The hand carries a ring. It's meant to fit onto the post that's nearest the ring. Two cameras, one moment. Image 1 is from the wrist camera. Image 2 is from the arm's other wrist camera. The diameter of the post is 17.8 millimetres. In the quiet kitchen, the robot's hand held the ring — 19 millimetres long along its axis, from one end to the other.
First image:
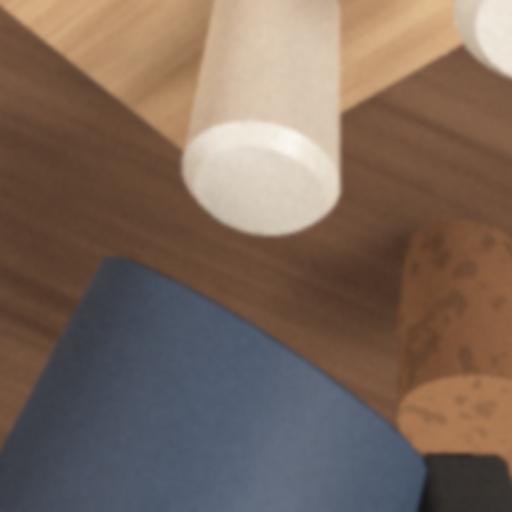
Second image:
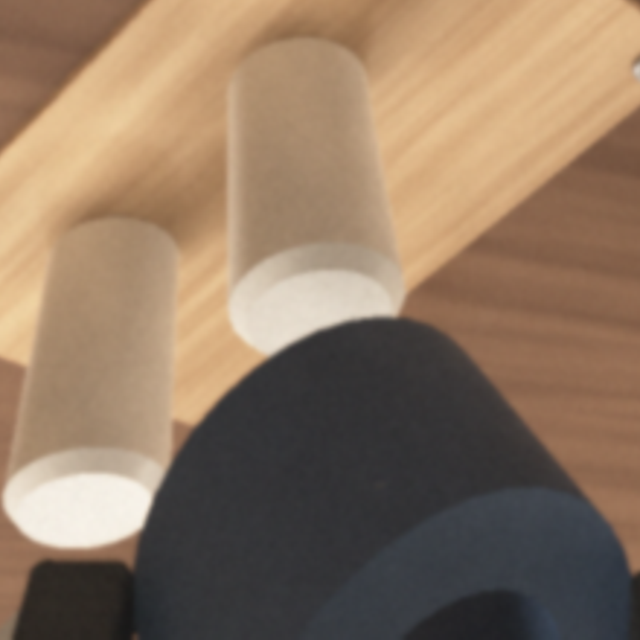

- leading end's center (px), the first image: (251, 358)
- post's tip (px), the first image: (258, 191)
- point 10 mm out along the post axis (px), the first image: (249, 282)
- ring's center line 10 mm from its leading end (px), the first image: (201, 486)
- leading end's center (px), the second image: (327, 507)
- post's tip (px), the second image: (319, 318)
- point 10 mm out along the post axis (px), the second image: (330, 427)
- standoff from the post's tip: 16 mm
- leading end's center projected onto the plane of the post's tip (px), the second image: (310, 314)
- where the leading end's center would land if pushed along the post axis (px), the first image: (265, 197)

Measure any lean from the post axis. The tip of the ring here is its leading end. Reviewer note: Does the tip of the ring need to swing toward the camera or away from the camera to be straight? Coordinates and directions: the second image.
The tip needs to swing 19.1° toward the camera.

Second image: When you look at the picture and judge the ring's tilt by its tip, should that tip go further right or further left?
The tip should go further right.

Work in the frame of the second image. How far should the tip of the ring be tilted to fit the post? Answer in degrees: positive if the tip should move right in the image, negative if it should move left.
+20.1°
